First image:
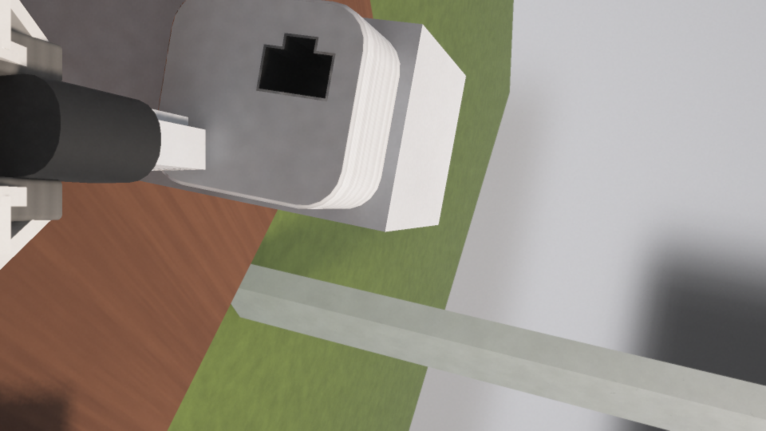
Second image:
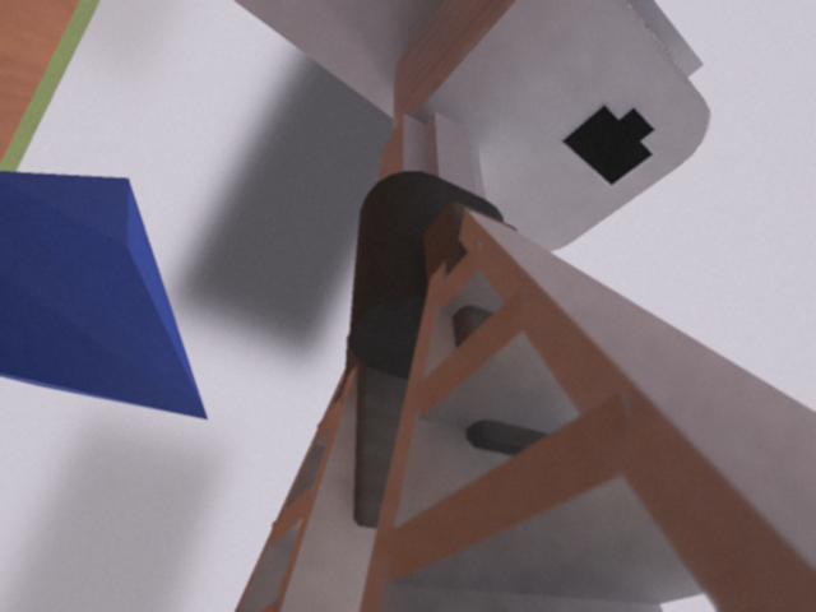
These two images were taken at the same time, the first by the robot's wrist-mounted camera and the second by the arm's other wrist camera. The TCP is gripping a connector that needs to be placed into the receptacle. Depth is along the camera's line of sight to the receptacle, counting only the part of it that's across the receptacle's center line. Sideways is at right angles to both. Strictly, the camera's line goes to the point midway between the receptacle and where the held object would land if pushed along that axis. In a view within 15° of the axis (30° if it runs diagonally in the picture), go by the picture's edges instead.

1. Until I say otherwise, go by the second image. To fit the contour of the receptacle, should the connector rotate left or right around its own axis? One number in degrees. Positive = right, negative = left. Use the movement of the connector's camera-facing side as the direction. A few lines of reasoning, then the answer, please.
Across its tip, its midline runs from (392, 132) to (464, 168)
Matched to the receptacle, that would run from (396, 126) to (460, 174)
So it's rolled about 11° left
Answer: 11
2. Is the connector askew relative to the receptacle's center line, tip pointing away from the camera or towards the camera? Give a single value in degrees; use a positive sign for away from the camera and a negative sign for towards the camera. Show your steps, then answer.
If it were straight, the connector would be seen about 33° from end-on
It's seen about 32° from end-on
Its tail end leans 33 - 32 = 1° towards the camera, so its tip points away from the camera
Answer: 1
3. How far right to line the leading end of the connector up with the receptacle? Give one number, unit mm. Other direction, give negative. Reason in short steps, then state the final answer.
Tip at (429, 151), receptacle at (608, 147)
Gap along the axis ≈ 0.3 mm
Pushed straight in, it lands at (429, 150)
Its miss has a component of 173.2 px left
Scale that way ≈ 7.55 px/mm
Offset = 173.2 / 7.55 = 22.9 mm
Answer: 22.9
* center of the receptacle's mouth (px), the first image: (295, 72)
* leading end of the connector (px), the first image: (176, 150)
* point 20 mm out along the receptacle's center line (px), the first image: (231, 41)
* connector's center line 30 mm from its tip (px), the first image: (28, 129)
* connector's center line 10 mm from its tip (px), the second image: (431, 196)
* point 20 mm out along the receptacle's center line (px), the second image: (655, 247)
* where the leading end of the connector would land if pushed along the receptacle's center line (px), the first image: (177, 150)
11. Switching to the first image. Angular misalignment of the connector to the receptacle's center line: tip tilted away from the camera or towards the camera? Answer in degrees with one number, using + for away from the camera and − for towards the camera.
-1
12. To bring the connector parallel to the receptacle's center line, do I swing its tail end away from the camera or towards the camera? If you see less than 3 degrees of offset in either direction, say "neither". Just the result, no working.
neither
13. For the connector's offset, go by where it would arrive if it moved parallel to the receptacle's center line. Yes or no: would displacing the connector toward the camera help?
Yes
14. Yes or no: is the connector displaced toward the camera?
No
